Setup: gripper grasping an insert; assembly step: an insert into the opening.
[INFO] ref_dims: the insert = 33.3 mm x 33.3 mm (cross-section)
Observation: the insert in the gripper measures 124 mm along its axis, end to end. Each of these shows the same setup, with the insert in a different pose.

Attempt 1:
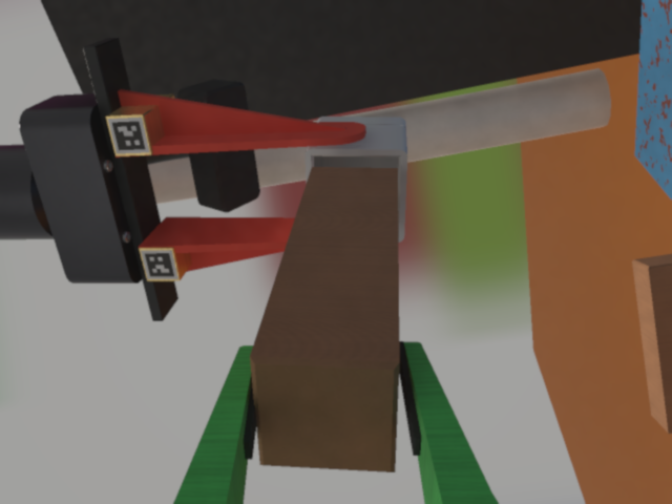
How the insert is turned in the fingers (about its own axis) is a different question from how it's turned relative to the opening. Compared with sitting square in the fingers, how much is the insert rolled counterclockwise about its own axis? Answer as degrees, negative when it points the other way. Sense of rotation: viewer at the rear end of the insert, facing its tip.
0.0
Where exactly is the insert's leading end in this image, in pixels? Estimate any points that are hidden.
(354, 205)
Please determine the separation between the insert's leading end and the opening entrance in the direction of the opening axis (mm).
9.6 mm

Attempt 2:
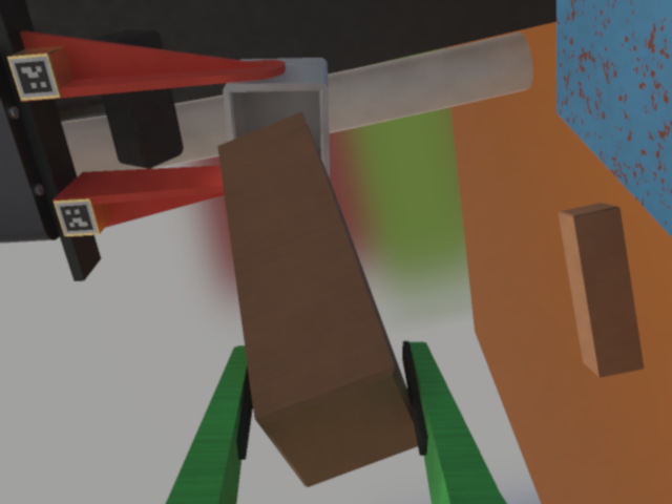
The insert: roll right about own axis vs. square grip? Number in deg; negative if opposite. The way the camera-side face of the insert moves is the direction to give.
-17.7
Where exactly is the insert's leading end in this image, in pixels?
(276, 162)
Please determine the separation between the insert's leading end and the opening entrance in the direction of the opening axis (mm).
19.4 mm

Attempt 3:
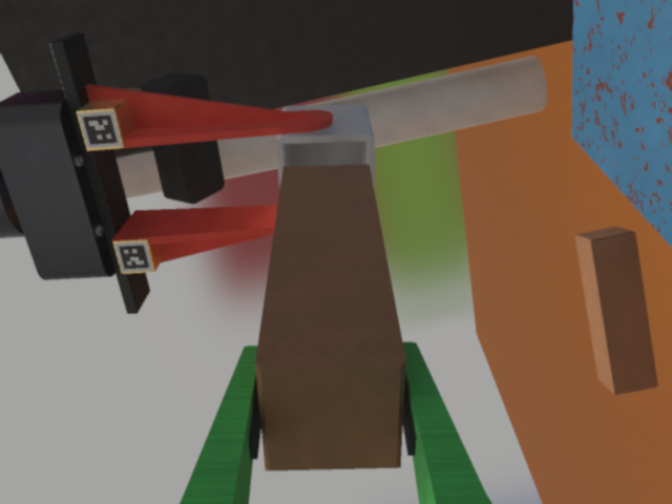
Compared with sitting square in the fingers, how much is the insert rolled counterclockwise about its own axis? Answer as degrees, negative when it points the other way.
0.0
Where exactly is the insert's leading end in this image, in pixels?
(327, 203)
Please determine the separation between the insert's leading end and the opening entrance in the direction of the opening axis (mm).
23.2 mm

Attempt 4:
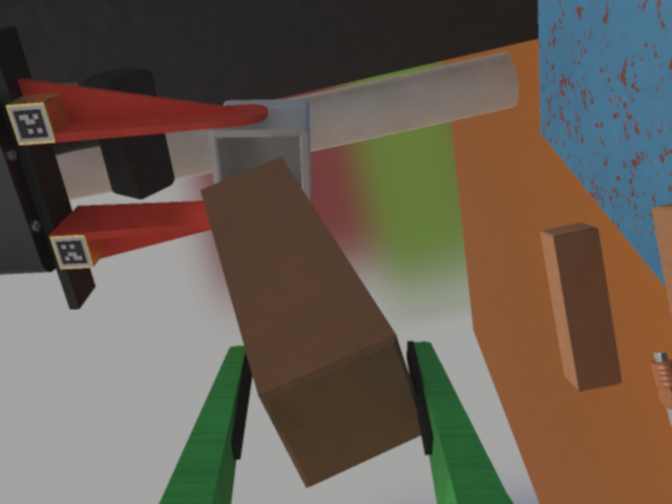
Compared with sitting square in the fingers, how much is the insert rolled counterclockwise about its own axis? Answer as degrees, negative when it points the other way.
16.8
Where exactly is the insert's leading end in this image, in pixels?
(255, 208)
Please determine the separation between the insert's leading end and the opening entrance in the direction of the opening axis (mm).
26.5 mm

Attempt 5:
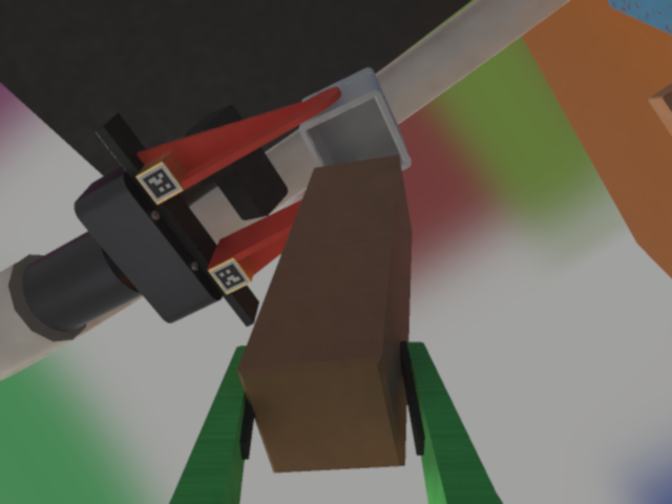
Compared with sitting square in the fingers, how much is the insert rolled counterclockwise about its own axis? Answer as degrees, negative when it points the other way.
11.0
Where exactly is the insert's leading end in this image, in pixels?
(364, 199)
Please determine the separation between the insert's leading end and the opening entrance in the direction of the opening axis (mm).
54.7 mm

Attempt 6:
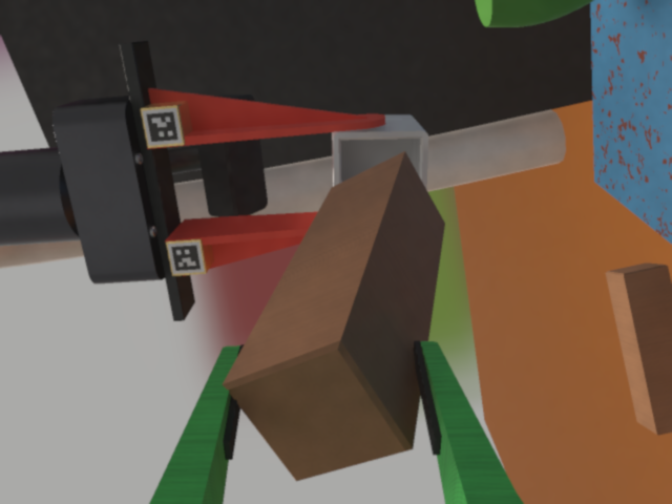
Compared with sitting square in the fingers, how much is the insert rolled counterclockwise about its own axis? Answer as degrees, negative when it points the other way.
30.4
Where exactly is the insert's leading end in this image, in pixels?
(388, 203)
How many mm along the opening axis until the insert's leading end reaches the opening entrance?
Unclear when looking along the axis: roughly 17 to 47 mm. A look from the side would settle it.

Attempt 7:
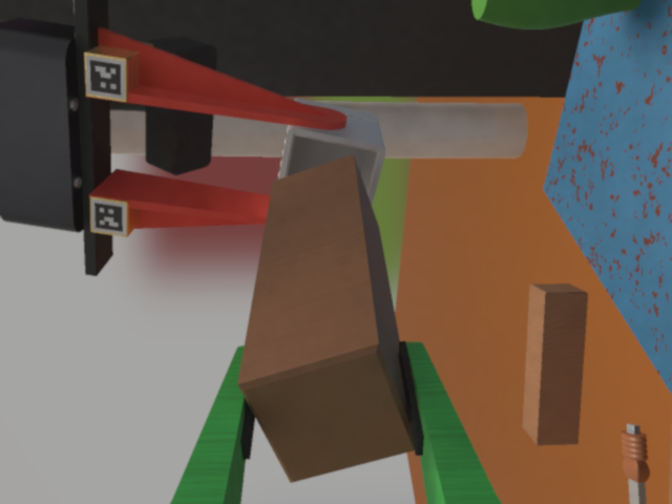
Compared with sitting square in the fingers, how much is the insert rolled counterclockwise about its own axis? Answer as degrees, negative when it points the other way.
18.2
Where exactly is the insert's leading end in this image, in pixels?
(327, 203)
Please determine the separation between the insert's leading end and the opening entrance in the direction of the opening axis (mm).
16.0 mm

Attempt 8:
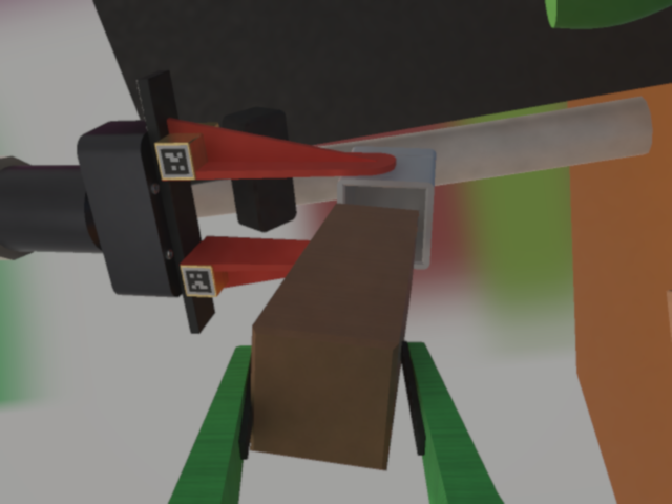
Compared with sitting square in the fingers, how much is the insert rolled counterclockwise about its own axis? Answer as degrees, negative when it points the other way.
-4.2
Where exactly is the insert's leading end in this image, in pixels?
(374, 245)
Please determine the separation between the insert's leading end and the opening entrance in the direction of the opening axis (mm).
19.9 mm
